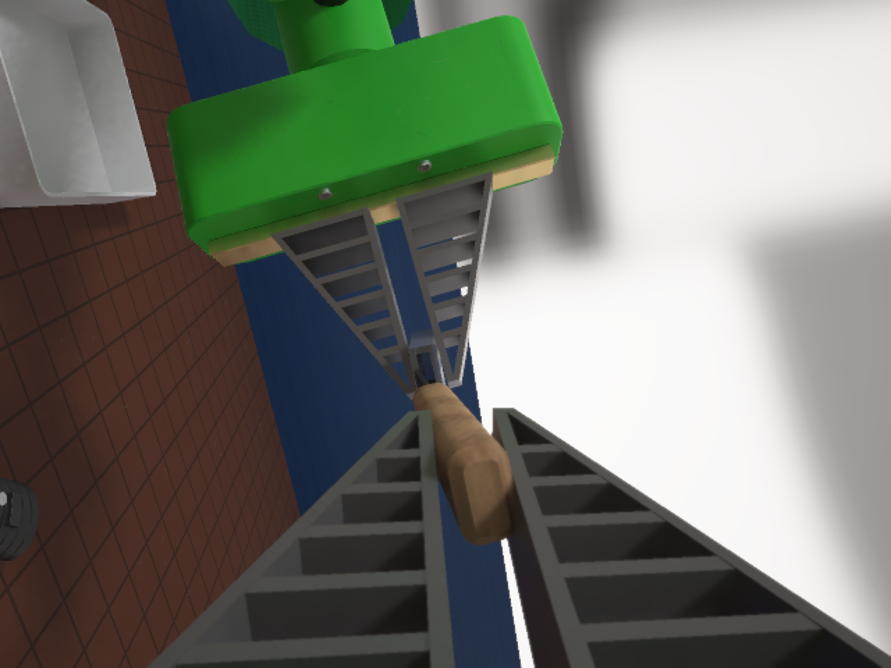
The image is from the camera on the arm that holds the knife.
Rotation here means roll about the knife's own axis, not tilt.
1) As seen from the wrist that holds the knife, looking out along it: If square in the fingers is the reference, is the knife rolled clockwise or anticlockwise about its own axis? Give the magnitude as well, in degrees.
11° anticlockwise
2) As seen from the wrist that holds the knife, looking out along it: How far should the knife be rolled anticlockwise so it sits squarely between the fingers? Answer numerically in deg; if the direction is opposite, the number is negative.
-11
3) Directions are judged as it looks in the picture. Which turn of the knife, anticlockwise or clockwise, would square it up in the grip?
Clockwise
